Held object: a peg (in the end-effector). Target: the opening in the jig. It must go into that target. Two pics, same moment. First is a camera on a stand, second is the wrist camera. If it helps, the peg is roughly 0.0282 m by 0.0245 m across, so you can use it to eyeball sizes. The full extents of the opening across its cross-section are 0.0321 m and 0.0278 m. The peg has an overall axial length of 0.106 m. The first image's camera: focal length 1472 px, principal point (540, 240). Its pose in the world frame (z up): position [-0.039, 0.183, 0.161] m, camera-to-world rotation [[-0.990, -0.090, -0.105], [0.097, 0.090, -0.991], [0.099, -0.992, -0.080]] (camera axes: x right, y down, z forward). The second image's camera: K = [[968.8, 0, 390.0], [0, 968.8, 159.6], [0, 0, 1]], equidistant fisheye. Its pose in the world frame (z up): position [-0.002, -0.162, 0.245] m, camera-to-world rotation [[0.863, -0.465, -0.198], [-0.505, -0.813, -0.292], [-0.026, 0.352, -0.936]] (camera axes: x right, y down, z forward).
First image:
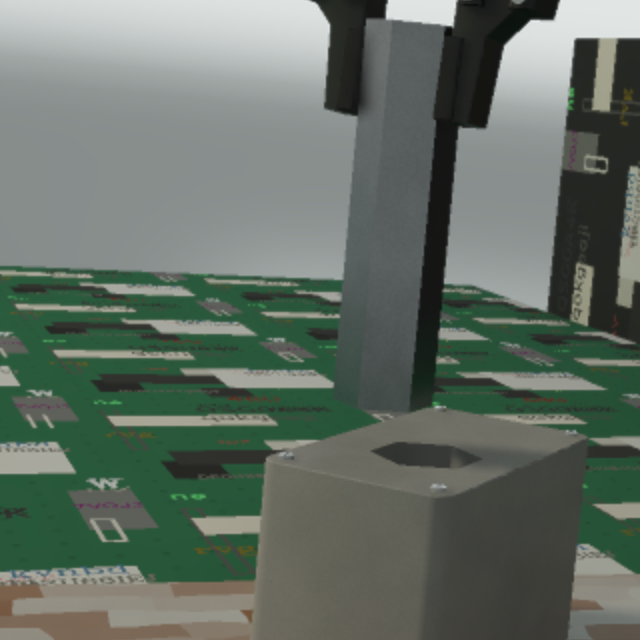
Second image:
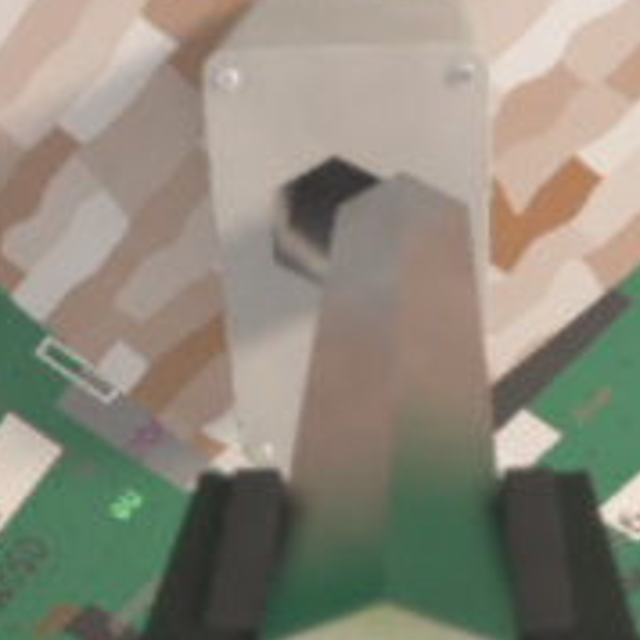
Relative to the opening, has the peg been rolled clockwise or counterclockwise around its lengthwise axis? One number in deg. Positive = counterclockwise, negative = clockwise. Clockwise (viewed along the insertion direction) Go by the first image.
0.2
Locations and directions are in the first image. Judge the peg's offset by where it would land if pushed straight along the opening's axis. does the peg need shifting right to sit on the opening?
yes
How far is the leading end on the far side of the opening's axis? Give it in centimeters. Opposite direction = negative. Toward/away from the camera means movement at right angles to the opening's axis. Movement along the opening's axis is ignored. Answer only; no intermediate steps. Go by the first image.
0.31
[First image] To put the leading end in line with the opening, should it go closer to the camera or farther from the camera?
Closer
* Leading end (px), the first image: (382, 401)
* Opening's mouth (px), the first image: (426, 455)
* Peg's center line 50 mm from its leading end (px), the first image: (398, 226)
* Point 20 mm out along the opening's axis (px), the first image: (433, 385)
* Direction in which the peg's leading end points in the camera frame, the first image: [-0.10, 0.99, 0.08]
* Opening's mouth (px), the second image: (338, 227)
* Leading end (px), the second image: (403, 239)
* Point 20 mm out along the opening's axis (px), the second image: (330, 272)
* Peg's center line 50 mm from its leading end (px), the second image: (399, 386)
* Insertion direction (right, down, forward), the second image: [0.03, -0.35, 0.94]
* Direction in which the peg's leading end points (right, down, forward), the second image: [0.03, -0.35, 0.94]
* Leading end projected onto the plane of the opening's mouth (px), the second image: (404, 211)
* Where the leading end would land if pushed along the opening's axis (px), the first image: (378, 448)
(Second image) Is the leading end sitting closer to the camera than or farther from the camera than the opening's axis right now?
Closer
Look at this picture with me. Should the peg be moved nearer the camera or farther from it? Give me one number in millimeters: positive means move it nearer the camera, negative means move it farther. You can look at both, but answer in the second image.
-5.3 mm
